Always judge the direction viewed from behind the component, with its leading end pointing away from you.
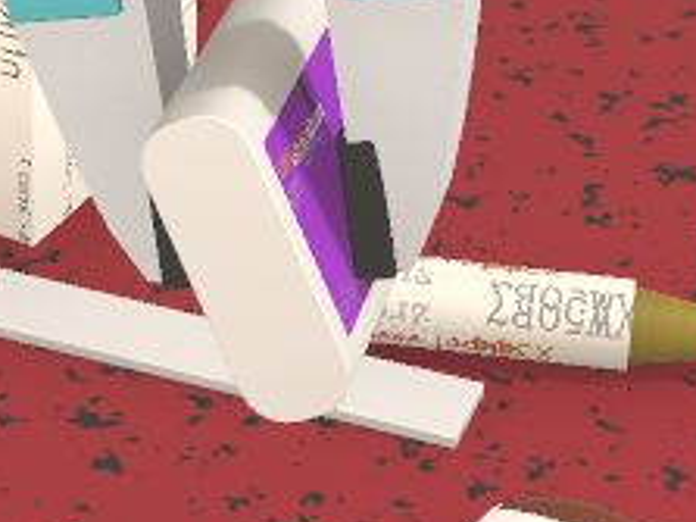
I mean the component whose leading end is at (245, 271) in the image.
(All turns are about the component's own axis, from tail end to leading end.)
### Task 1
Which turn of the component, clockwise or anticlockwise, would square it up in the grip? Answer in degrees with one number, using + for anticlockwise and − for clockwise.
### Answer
15
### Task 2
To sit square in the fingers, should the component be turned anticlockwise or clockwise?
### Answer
Anticlockwise
